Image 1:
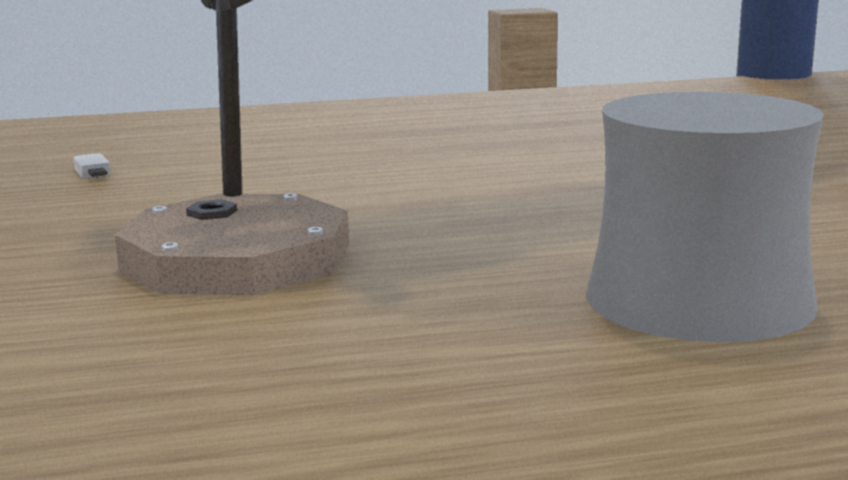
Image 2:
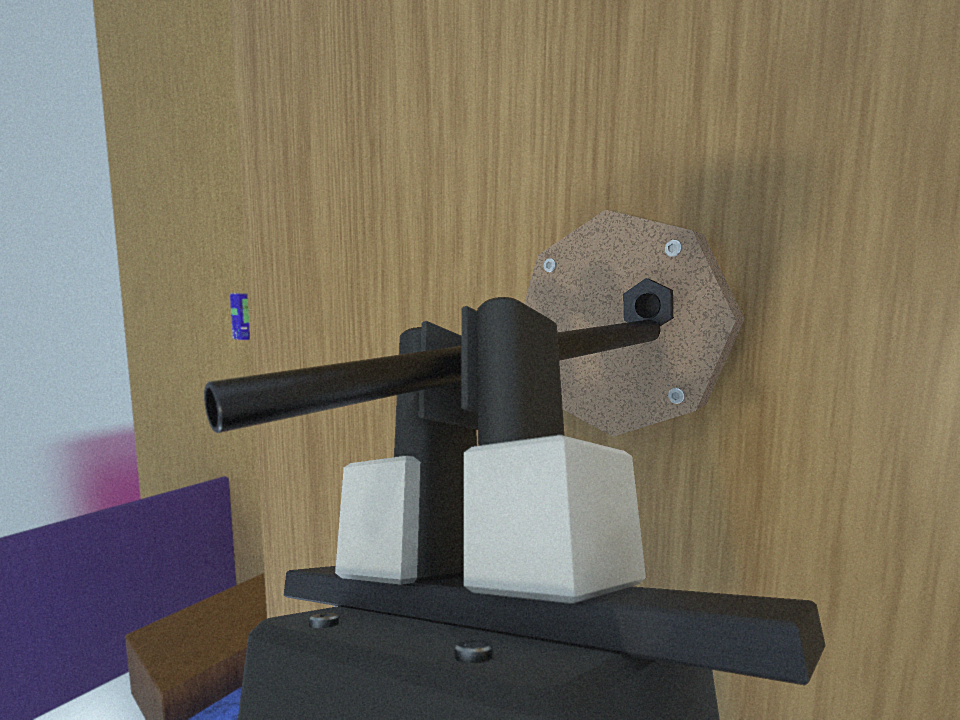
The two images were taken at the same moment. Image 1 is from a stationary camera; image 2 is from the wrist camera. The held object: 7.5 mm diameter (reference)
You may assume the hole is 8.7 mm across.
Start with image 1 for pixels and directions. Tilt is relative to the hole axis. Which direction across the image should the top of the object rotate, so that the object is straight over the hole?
Left
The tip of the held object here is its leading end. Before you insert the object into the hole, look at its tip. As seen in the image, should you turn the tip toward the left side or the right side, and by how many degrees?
The right side, 2 degrees
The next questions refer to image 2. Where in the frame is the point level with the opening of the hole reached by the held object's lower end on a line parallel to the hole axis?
(653, 329)
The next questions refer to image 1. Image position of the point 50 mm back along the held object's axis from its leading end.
(228, 63)
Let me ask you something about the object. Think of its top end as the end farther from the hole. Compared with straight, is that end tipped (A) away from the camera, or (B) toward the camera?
B
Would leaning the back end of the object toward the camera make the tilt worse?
Yes
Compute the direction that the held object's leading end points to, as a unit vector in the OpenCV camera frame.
[-0.04, 0.92, 0.39]
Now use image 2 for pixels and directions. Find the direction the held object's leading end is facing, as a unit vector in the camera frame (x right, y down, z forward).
[0.71, -0.13, 0.69]
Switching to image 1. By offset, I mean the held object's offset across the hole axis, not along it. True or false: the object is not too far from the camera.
False
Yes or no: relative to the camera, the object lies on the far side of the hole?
Yes
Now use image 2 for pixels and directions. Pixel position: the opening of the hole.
(646, 305)
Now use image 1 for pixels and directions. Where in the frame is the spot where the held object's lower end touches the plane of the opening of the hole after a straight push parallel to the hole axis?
(233, 202)
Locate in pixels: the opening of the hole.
(211, 205)
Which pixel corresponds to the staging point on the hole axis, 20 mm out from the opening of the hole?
(207, 153)
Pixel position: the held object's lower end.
(232, 193)
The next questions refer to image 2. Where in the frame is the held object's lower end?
(649, 330)
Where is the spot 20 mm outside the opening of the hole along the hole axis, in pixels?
(622, 306)
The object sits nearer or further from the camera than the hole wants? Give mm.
Nearer, 1.9 mm.
